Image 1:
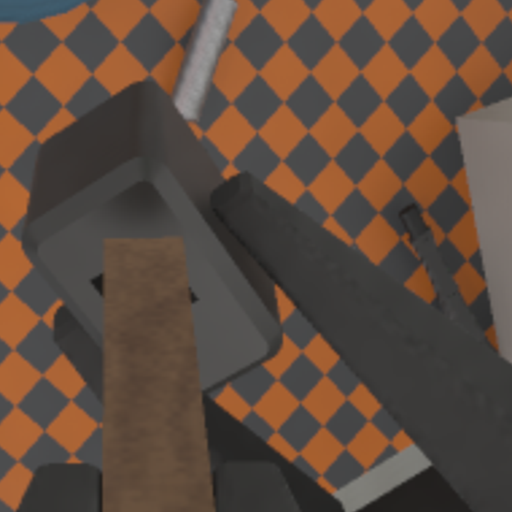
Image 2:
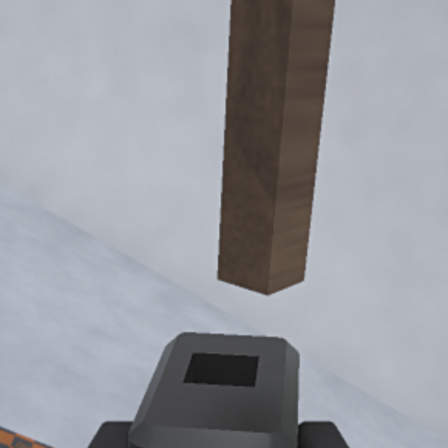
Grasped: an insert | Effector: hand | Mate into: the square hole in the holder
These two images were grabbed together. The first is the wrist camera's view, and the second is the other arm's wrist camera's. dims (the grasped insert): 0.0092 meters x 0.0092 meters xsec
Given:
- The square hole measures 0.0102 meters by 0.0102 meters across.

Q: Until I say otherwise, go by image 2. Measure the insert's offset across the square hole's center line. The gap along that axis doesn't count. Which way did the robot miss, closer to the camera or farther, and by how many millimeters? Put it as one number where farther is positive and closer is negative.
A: +6.7 mm
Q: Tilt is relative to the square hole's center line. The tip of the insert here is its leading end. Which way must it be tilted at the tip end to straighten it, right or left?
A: right
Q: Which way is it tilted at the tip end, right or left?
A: left
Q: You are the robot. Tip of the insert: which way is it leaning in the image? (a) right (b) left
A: b
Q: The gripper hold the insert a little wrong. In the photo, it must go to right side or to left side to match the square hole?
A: Left side
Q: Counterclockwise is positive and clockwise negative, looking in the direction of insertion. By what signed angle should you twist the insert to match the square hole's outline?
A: +33°
